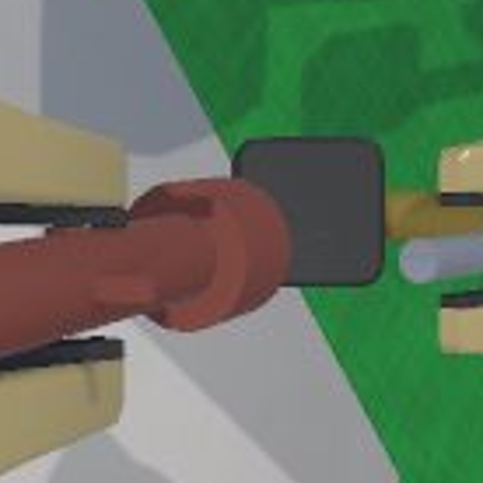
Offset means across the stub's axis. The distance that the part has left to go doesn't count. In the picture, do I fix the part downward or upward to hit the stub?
Fix it downward in the picture.
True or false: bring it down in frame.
True
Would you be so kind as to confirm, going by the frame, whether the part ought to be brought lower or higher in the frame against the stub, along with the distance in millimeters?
Lower, 4 mm
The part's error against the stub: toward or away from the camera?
Away
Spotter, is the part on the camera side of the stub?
No
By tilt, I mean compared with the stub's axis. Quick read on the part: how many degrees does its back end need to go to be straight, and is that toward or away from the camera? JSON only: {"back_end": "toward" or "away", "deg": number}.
{"back_end": "away", "deg": 12}
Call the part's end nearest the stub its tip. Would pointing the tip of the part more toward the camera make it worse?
No
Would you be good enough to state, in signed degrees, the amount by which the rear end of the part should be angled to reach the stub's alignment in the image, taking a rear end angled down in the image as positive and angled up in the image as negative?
-4°
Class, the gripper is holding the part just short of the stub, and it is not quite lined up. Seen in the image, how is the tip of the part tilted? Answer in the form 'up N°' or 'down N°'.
up 4°
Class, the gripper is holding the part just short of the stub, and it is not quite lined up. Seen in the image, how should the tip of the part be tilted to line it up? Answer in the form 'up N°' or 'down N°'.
down 4°
